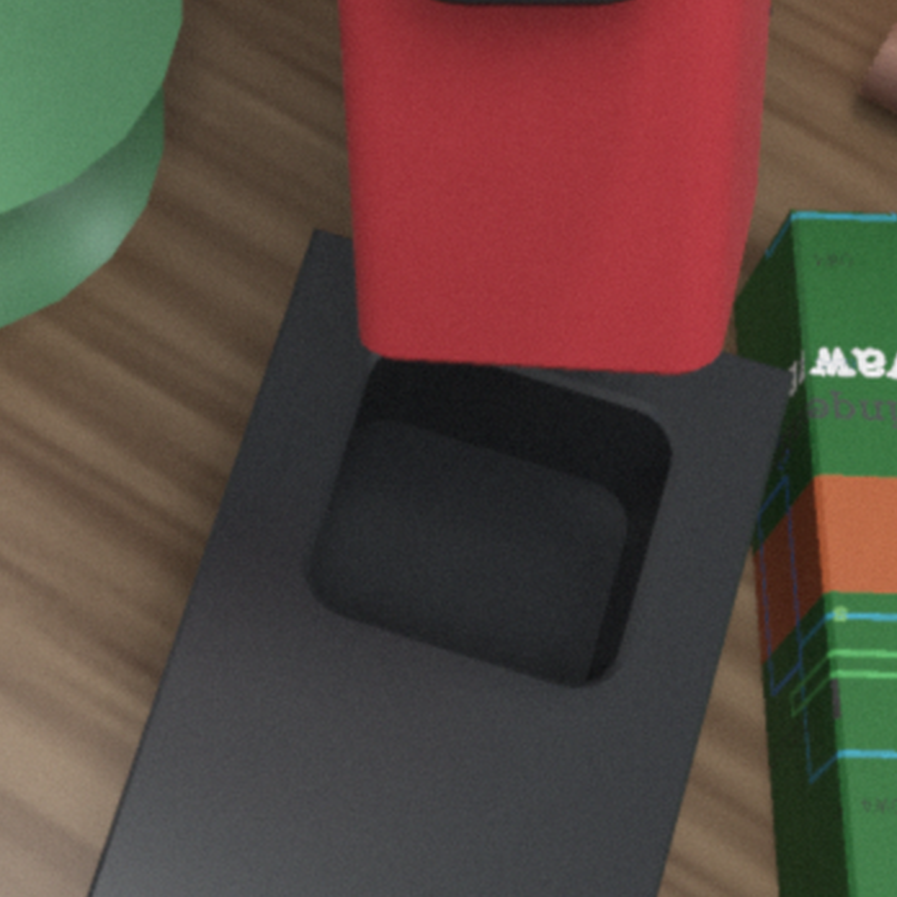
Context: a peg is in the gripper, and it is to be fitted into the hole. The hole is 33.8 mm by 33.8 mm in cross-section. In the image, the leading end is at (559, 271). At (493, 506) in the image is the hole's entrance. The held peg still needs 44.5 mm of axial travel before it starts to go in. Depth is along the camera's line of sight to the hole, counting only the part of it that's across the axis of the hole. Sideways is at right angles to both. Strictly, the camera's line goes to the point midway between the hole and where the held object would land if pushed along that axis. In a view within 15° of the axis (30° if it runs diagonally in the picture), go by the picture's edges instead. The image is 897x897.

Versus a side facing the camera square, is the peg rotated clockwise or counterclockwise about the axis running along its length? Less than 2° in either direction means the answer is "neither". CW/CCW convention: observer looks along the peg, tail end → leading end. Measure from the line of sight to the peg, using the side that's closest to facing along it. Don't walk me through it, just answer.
clockwise
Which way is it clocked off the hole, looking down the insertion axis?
Counterclockwise
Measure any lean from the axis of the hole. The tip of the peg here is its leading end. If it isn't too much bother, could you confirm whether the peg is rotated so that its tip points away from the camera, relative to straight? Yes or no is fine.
No
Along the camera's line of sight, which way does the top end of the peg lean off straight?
Away from the camera
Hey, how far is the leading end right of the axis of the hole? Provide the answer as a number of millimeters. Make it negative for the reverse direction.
-4.3
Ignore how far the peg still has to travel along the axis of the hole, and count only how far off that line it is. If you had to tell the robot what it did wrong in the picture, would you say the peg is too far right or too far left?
I'd say it's too far left.
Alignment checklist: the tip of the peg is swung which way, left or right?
right
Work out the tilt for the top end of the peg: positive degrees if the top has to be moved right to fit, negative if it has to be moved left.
+21°
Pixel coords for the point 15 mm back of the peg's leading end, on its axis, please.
(560, 122)
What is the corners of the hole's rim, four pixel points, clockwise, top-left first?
(384, 328), (684, 419), (609, 693), (297, 595)
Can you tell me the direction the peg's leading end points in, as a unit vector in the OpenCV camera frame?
[0.18, 0.67, 0.72]
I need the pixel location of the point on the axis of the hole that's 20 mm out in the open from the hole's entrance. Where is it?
(540, 415)
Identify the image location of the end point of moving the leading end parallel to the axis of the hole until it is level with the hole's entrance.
(454, 495)
